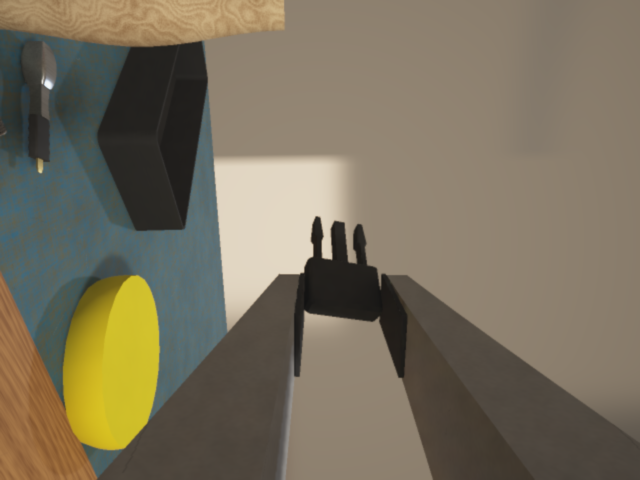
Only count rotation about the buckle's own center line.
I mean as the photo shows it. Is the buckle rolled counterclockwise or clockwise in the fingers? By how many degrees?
Clockwise, 16°
